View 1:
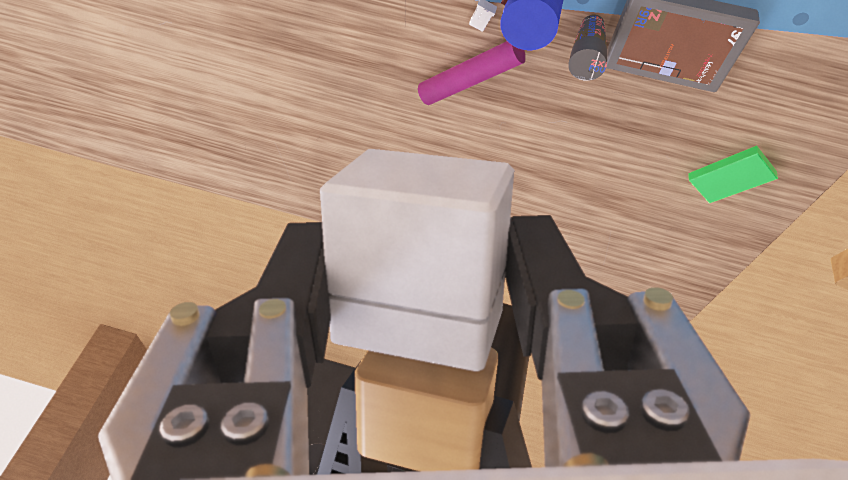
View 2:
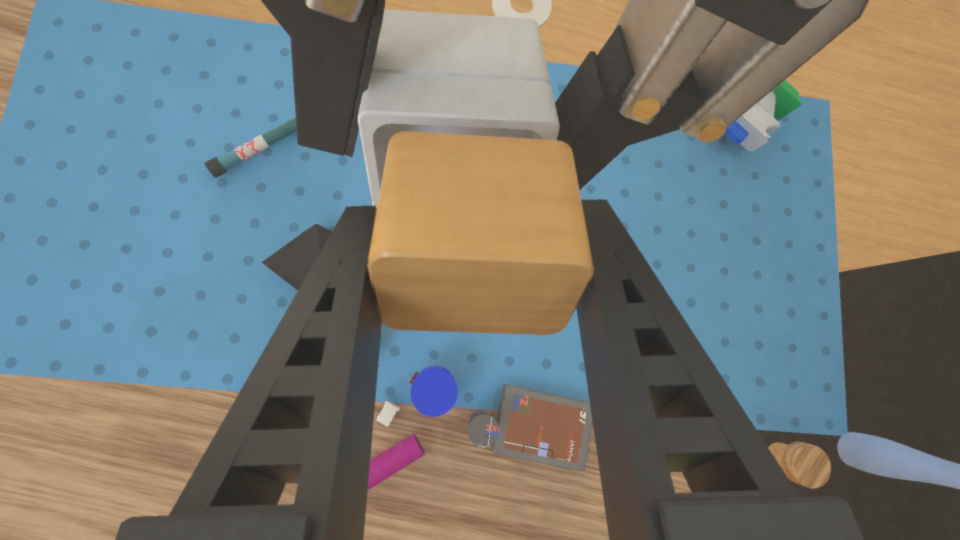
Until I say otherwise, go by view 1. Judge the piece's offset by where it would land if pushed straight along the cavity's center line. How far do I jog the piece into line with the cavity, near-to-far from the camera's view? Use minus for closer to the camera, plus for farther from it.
+4.8 mm
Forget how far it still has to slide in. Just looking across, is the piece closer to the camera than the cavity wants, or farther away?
closer
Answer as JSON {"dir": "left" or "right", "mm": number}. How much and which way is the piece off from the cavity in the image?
{"dir": "right", "mm": 2.0}
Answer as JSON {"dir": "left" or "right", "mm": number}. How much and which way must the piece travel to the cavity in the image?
{"dir": "left", "mm": 2.0}
